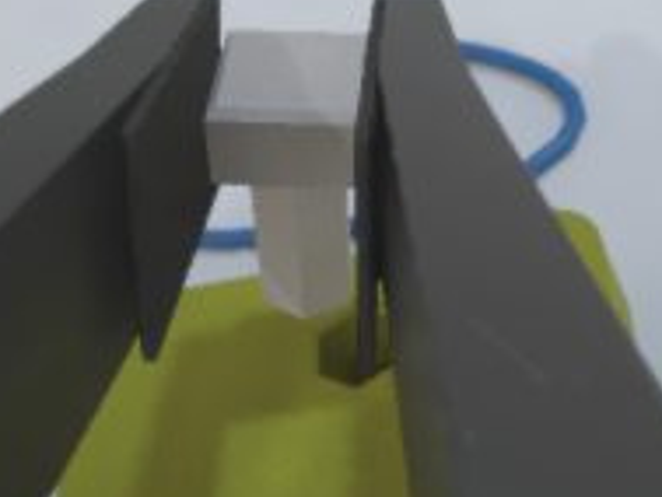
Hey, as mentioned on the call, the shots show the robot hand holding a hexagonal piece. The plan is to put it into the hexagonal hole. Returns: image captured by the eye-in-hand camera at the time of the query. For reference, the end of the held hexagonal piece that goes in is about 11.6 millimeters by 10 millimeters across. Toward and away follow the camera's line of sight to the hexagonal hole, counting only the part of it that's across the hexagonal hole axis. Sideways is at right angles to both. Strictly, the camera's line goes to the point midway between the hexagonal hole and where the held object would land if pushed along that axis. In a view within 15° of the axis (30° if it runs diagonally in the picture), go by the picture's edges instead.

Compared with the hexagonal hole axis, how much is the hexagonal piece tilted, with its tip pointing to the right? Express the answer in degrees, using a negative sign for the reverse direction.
-20.7
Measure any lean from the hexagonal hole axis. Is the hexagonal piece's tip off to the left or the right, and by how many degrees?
The left, 20.7°
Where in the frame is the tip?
(307, 286)
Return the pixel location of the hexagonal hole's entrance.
(357, 344)
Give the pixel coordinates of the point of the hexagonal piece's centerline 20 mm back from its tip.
(298, 155)
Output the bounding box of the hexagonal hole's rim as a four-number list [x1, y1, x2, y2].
[316, 307, 398, 384]
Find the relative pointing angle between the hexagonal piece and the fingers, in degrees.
74.7
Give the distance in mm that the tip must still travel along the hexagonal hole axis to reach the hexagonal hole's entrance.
13.3 mm
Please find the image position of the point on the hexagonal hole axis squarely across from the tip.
(315, 283)
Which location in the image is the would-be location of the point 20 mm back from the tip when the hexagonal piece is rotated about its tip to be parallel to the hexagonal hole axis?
(235, 177)
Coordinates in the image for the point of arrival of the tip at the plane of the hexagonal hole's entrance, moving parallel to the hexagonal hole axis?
(350, 348)
